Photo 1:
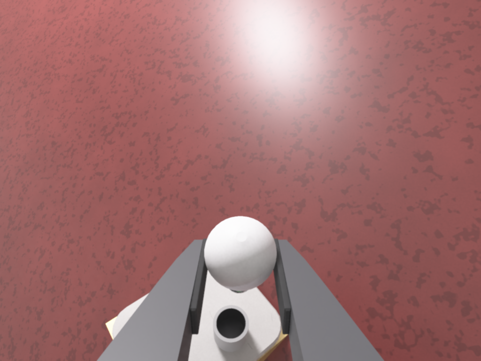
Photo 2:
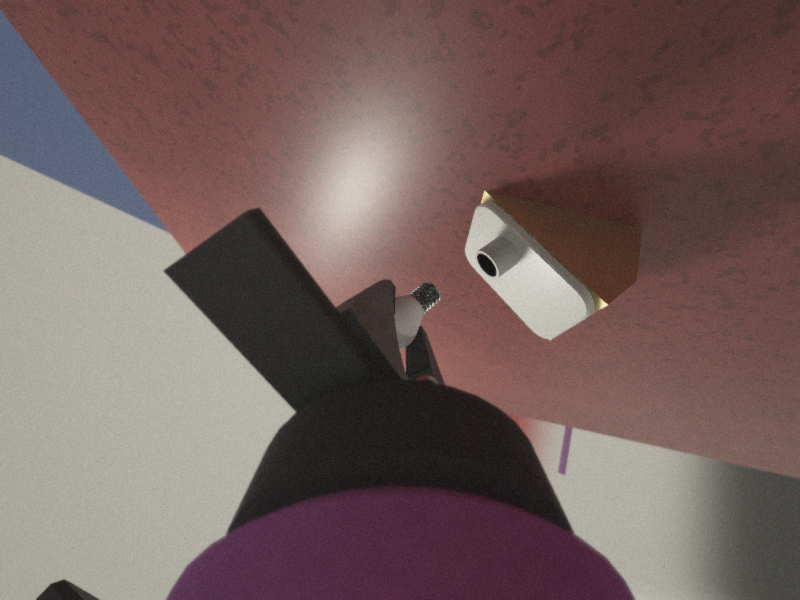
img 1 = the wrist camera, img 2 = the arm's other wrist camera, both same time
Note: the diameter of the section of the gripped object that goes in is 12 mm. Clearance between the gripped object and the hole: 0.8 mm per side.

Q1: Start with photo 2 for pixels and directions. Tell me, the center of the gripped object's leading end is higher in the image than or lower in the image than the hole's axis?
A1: Higher

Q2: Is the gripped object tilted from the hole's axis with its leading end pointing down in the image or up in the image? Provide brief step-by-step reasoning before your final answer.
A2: Leading end at [432, 290]
20 mm back along its center line: [402, 315]
If it were straight, that would be at [399, 313]
The difference has a component of 2.9 px down in the image
At about 2.11 px/mm, that's 2.9 / 2.11 = 1.4 mm
Its tail end leans asin(1.4 / 20) = 4° that way, so its leading end points up in the image
Answer: Up

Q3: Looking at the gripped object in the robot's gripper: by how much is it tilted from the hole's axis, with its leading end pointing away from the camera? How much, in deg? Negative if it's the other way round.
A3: 7

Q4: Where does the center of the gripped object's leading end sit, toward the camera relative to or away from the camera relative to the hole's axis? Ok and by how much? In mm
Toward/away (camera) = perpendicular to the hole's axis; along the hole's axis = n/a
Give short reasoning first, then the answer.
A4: Photo 2: leading end at [432, 290], hole at [486, 265]
Photo 1: leading end at [239, 279], hole at [231, 322]
Let g be the gap along the axis, d the offset away from photo 2's camera, and s the offset downward in photo 2
s ≈ -5.2 mm
In photo 2 it looks 27.4 mm out along the axis: 0.9 g + 0.43 d + 0.01 s = 27.4
In photo 1 it looks 16.4 mm out along the axis: 0.35 g + 0.86 d - 0.36 s = 16.4
Solving: g = 27.8 mm, d = 5.6 mm
Answer: Away, 5.6 mm
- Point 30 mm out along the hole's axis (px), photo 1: [232, 293]
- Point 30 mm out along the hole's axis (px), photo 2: [438, 300]
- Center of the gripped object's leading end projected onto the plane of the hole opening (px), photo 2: [476, 259]
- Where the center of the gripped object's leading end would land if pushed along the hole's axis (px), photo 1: [237, 307]

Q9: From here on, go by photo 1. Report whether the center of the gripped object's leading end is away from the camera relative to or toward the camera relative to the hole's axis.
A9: Away

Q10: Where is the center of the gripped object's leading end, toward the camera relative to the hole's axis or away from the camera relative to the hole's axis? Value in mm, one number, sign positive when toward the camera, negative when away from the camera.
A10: -7.2
